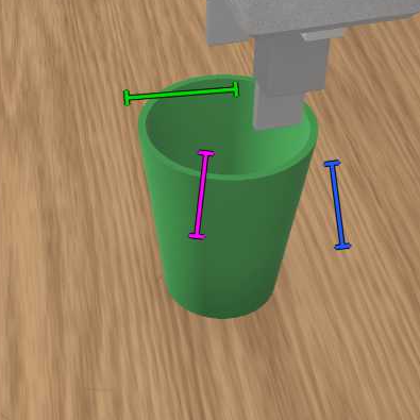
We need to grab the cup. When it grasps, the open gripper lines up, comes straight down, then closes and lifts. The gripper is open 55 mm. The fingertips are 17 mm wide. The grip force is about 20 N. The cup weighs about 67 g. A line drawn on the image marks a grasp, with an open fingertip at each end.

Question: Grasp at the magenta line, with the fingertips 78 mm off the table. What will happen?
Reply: It's held firmly, and lifts cleanly.
